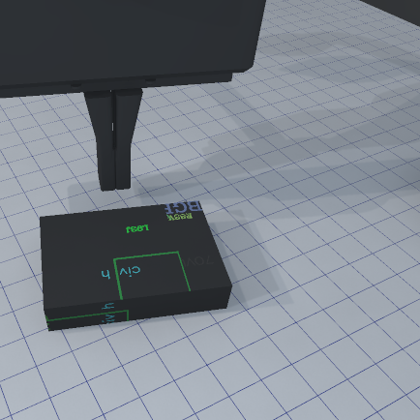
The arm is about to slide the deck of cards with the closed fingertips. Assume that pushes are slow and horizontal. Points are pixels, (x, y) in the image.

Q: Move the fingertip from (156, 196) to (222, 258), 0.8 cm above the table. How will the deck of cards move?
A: It slides, and turns clockwise by about 40° (seen from above).
